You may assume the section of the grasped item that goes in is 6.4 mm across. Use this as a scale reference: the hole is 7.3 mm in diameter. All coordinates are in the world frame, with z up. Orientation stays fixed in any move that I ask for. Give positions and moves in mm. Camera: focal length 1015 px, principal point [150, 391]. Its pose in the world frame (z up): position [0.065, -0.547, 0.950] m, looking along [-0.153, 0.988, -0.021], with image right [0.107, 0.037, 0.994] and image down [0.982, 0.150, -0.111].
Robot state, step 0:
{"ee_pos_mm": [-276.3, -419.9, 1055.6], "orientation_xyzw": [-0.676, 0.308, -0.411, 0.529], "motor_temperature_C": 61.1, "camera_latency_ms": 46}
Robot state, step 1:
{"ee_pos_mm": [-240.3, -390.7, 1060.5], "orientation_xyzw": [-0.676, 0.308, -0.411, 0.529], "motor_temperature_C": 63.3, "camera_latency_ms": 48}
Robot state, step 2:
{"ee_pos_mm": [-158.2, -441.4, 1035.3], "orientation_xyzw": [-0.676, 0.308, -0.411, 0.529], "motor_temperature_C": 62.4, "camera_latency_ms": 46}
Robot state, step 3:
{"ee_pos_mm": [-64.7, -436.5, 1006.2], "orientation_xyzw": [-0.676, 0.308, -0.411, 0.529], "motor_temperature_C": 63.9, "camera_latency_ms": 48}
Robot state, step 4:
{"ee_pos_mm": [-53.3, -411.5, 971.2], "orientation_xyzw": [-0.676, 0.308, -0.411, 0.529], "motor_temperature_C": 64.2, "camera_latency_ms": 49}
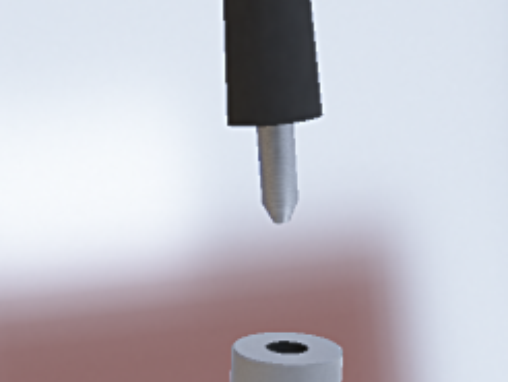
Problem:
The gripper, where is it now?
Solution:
[-53.3, -411.5, 971.2]
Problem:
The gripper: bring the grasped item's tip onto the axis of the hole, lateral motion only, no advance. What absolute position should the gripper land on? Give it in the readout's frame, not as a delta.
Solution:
[-50.4, -416.4, 972.5]
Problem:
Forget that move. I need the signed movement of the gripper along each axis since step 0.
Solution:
[223.0, 8.4, -84.4]
